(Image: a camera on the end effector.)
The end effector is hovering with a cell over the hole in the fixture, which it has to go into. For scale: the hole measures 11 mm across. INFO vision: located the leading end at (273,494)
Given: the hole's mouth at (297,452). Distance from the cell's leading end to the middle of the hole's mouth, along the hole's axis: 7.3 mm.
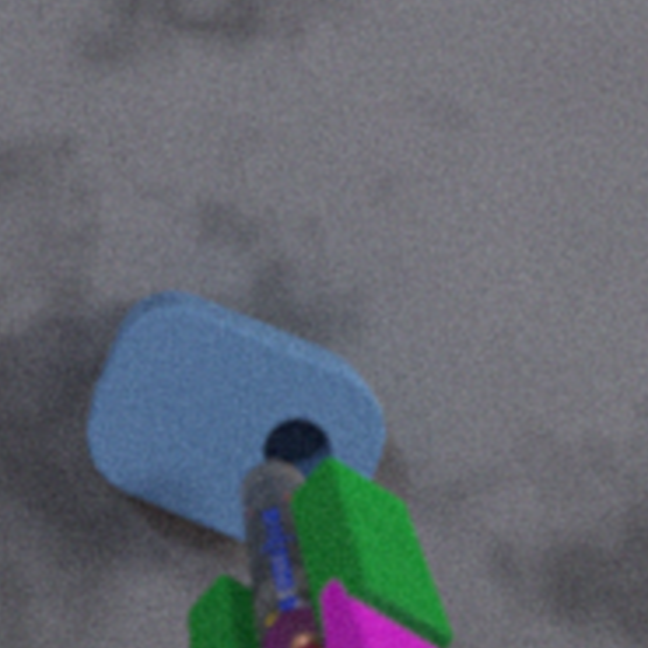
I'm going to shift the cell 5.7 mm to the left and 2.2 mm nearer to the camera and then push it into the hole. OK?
No. That move goes the wrong way. Move the cell 5.7 mm to the right and 2.2 mm nearer to the camera. Then slide it straight in.
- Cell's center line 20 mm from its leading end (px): (286,553)
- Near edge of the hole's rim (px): (285,419)
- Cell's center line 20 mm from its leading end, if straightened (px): (289,549)
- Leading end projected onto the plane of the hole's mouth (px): (268,478)
